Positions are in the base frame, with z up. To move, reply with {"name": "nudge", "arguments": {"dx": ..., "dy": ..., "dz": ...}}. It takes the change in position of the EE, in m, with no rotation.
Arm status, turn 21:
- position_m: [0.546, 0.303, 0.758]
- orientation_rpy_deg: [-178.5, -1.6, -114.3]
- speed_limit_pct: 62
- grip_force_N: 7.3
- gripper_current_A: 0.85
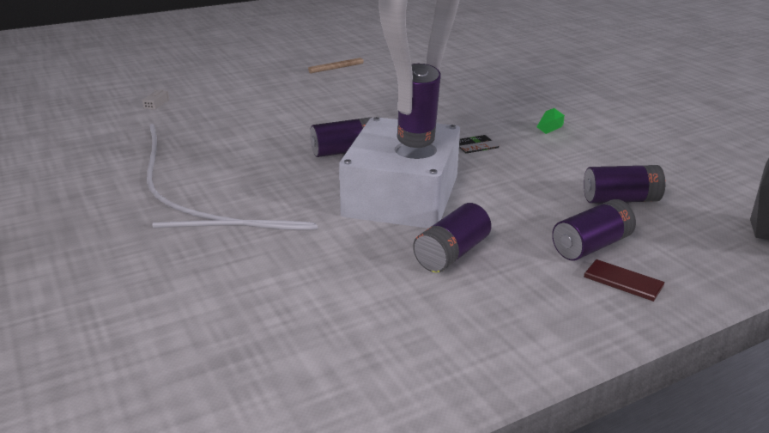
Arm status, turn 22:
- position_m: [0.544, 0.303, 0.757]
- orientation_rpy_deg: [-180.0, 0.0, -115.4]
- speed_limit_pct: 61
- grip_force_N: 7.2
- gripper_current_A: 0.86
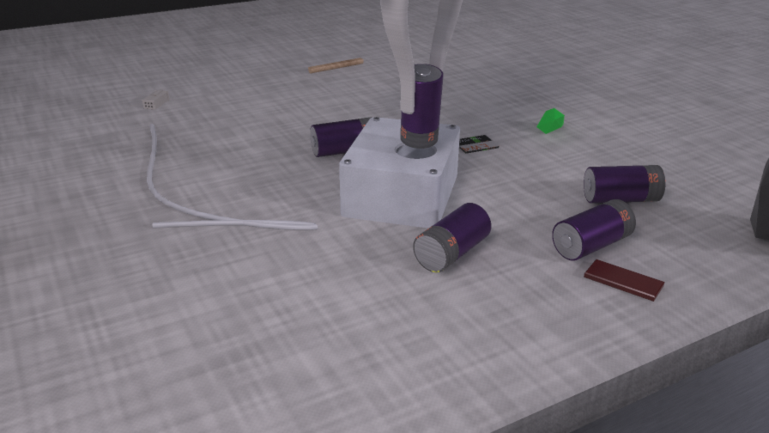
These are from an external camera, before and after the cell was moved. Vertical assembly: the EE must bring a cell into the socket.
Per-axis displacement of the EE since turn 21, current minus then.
[-0.002, 0.000, -0.001]
